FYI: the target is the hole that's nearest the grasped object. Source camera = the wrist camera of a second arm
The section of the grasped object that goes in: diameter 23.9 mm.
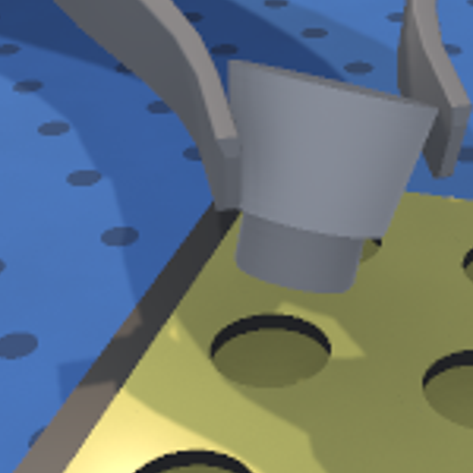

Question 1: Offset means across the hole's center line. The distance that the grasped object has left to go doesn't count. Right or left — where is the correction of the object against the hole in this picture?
Left

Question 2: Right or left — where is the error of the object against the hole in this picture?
Right

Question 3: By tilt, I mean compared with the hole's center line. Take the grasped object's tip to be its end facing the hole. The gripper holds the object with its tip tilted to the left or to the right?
The tip is tilted to the left.

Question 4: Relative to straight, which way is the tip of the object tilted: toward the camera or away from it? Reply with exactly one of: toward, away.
toward

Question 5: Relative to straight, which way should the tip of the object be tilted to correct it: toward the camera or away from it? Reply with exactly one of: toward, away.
away

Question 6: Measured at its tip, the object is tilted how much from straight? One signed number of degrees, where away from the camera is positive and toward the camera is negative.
-20°

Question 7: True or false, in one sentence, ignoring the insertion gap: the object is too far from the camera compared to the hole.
False, it is not too far from the camera.

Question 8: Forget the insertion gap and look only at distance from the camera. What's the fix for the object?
Move it away from the camera.

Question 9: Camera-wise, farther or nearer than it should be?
Nearer
